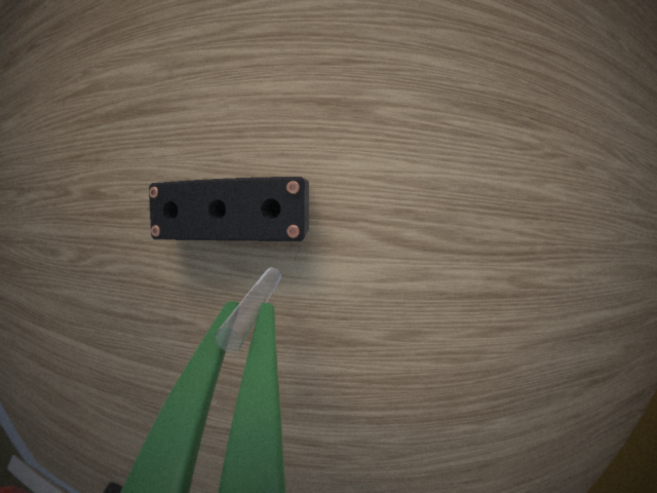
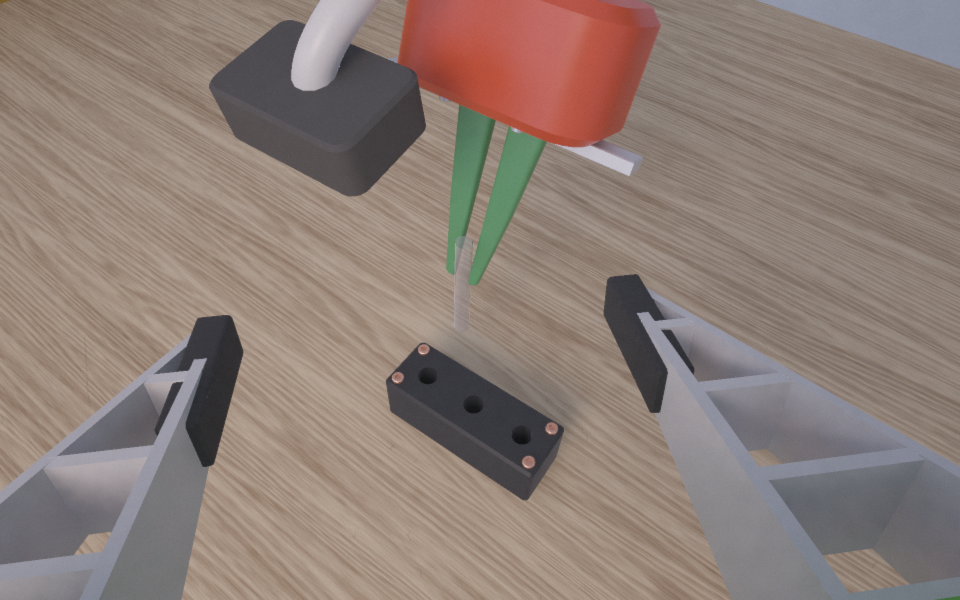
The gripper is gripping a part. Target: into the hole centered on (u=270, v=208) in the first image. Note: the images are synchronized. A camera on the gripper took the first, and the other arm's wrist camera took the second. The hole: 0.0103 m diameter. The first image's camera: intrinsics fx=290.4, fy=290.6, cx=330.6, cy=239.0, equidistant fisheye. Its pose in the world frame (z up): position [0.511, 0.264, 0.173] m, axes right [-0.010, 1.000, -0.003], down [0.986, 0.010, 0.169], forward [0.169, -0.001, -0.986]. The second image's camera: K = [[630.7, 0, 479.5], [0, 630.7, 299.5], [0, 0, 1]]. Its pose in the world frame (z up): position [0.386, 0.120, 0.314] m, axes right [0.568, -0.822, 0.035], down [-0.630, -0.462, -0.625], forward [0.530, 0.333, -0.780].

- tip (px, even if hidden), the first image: (273, 274)
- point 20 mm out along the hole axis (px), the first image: (261, 211)
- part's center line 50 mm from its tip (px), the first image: (244, 317)
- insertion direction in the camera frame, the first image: [0.00, -0.17, 0.99]
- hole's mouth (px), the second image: (427, 375)
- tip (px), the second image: (461, 326)
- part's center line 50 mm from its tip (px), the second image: (463, 265)
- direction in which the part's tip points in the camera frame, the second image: [-0.04, 0.62, 0.78]
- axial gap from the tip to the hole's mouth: 6.4 mm
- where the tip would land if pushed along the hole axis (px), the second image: (461, 333)
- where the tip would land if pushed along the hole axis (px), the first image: (275, 271)
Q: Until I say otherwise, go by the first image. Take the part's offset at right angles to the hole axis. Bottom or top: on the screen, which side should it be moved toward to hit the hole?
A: top
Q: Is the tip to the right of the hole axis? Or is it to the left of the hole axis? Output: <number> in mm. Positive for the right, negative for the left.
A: 1.5
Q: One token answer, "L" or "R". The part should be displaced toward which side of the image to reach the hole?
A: L
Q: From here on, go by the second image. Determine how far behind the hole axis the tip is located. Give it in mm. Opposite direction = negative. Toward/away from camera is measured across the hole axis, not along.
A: 26.7
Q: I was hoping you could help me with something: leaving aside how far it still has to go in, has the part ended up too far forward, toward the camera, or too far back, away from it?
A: back
